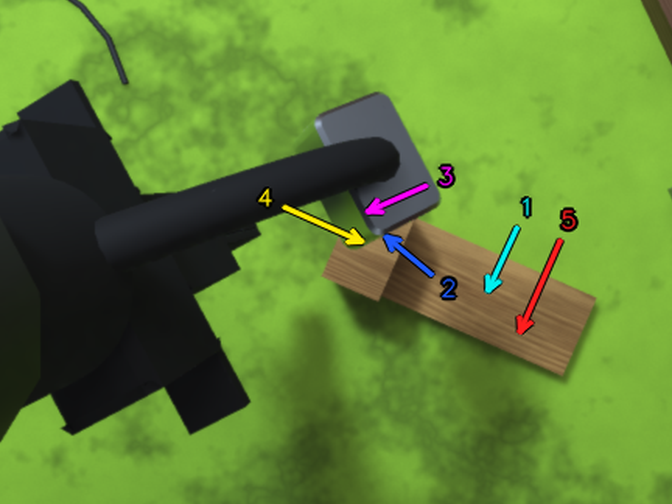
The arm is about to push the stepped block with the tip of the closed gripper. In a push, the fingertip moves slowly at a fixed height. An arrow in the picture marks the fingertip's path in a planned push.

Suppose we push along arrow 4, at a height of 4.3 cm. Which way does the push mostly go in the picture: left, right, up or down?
right

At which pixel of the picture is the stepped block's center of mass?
[422, 267]

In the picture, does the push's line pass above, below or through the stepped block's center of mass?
Through it

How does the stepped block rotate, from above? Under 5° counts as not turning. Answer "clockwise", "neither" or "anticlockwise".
neither
